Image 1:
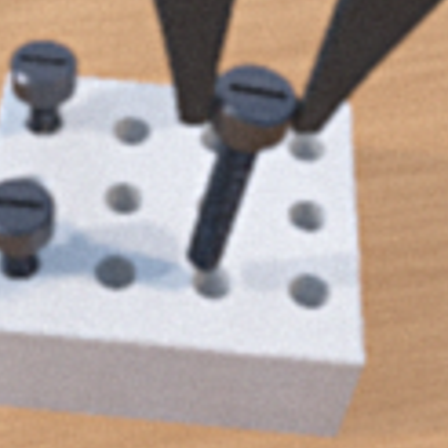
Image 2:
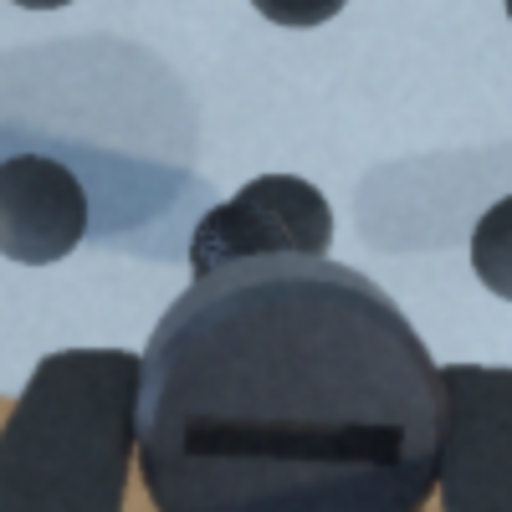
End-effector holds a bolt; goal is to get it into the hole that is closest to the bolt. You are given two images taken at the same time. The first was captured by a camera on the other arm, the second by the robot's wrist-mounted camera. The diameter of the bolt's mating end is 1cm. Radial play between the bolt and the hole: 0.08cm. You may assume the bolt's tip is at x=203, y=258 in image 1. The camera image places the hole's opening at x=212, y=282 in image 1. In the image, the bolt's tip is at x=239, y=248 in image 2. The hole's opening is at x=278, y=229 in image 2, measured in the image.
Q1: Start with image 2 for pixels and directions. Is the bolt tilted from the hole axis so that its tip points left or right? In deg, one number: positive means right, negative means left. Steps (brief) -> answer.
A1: Tip at x=239, y=248
50 mm back along its center line: x=279, y=387
If it were straight, that would be at x=207, y=387
The difference has a component of 71.4 px right
At about 15.02 px/mm, that's 71.4 / 15.02 = 4.8 mm
Its back end leans asin(4.8 / 50) = 6° that way, so its tip points left
=> -6
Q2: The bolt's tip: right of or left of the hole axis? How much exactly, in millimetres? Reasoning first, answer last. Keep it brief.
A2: Tip at x=239, y=248, hole at x=278, y=229
Gap along the axis ≈ 10.5 mm
Pushed straight in, it lands at x=244, y=229
Its miss has a component of 34.3 px left
Scale that way ≈ 9.65 px/mm
Offset = 34.3 / 9.65 = 3.6 mm
=> Left, 3.6 mm
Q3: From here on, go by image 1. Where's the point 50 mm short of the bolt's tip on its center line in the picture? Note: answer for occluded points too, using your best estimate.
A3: x=246, y=127
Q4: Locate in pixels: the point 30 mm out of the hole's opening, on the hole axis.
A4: x=225, y=210
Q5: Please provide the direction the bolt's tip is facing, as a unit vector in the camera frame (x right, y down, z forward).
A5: [-0.16, 0.63, 0.76]
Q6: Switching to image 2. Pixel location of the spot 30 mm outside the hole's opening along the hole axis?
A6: x=271, y=290
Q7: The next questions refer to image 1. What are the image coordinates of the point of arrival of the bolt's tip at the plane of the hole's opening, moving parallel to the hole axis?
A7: x=199, y=281
